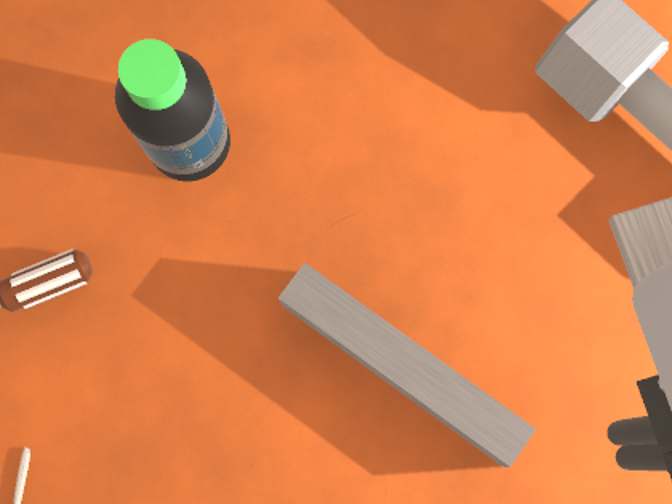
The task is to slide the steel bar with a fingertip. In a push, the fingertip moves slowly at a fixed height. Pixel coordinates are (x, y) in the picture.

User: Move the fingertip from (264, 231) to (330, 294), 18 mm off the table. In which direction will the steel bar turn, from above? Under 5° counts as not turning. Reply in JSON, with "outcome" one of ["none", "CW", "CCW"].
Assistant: {"outcome": "none"}
